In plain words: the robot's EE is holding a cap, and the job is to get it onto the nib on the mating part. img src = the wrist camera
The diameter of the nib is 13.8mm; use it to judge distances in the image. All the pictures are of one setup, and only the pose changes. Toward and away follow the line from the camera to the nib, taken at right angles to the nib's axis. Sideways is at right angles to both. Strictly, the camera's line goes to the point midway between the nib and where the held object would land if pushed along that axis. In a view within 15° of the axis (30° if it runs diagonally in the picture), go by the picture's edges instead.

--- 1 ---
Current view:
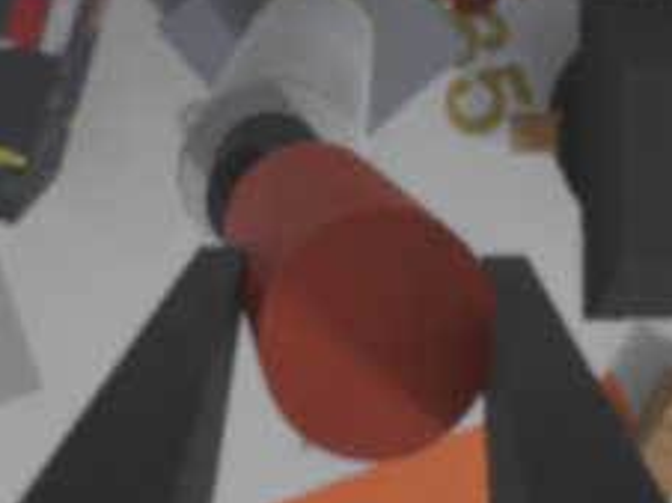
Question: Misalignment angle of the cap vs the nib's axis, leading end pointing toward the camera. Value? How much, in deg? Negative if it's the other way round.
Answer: -8.5
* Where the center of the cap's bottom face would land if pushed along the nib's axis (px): (316, 200)

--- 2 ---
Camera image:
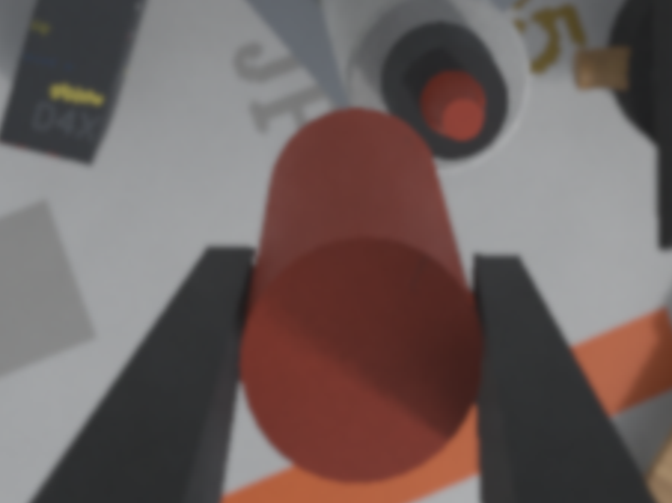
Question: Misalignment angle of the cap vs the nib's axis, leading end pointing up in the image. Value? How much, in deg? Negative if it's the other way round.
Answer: 0.0
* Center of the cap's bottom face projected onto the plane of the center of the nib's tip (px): (350, 175)

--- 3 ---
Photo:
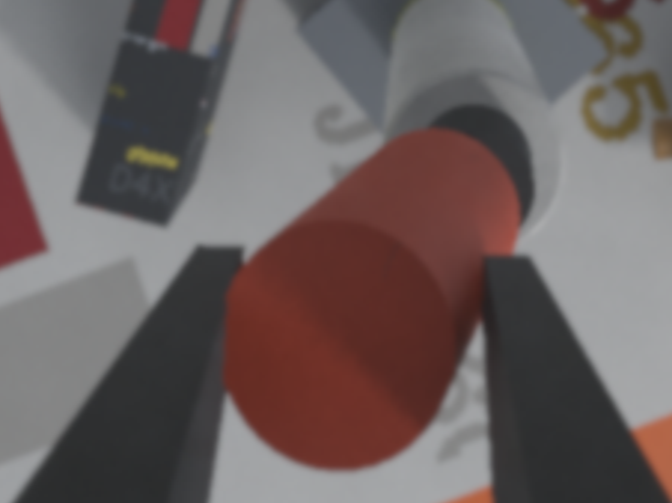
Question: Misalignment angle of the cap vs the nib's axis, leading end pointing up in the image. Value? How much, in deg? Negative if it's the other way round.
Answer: -2.8
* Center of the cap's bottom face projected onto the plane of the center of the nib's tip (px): (433, 194)

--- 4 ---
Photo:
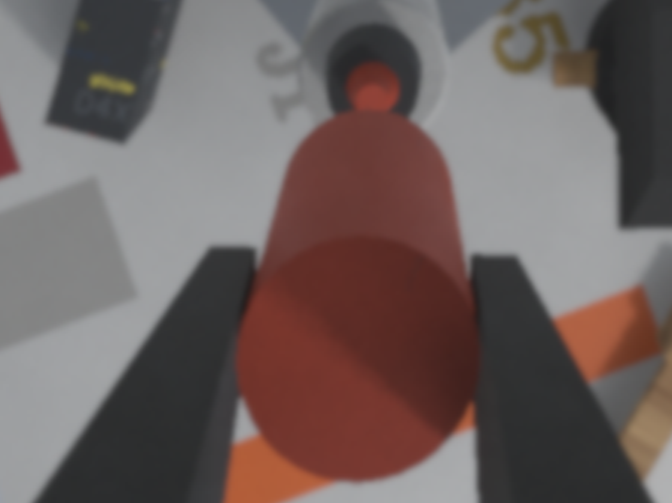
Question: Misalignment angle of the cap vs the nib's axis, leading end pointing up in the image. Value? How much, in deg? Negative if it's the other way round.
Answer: 0.0
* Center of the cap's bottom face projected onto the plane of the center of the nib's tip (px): (372, 101)

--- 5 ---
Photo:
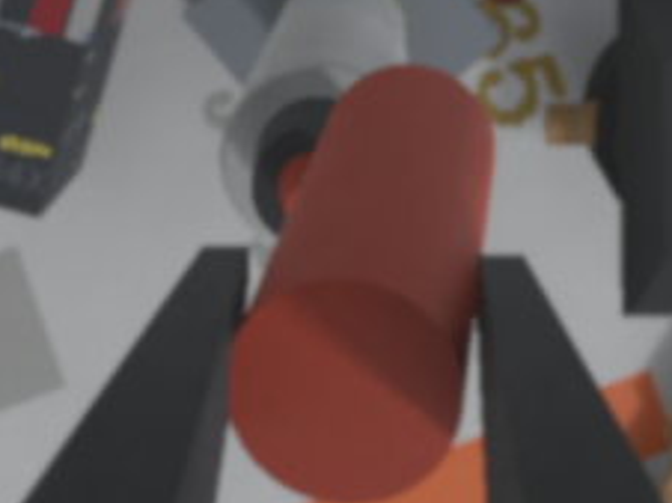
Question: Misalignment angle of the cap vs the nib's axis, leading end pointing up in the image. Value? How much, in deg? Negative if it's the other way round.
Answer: 9.7
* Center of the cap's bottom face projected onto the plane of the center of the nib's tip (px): (409, 137)

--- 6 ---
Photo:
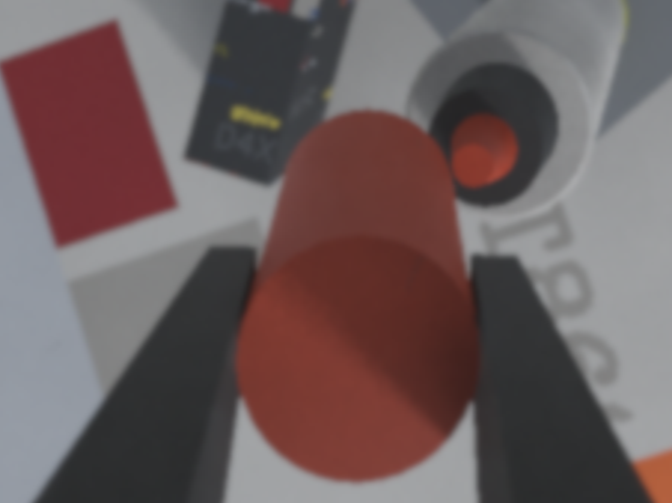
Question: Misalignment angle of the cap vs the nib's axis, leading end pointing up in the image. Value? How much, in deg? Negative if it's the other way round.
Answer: 0.7
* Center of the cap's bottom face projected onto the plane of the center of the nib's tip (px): (377, 183)

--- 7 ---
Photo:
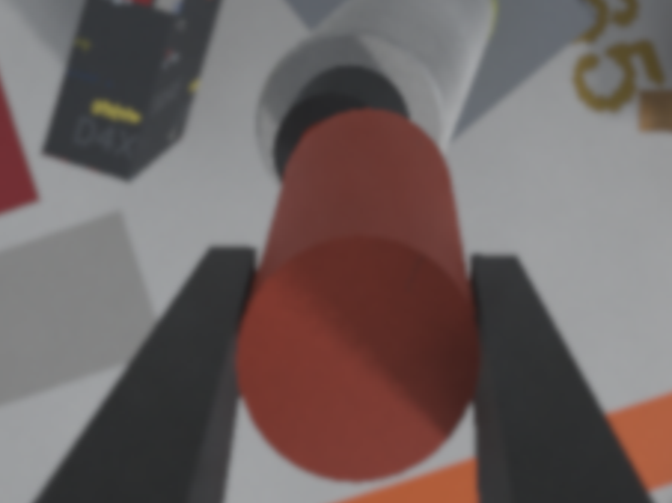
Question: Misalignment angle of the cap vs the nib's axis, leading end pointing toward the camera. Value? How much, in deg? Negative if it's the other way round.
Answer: -4.0
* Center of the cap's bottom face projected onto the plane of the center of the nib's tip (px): (369, 191)

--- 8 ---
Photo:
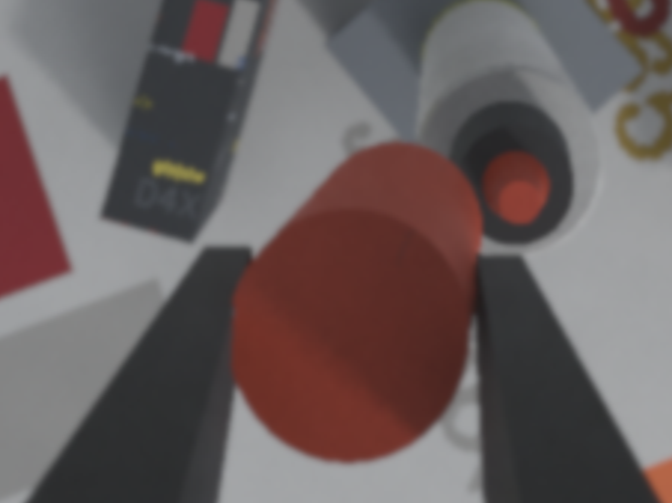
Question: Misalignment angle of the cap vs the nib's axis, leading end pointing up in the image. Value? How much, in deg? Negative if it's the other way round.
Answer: -3.8
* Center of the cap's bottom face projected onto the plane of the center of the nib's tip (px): (397, 221)
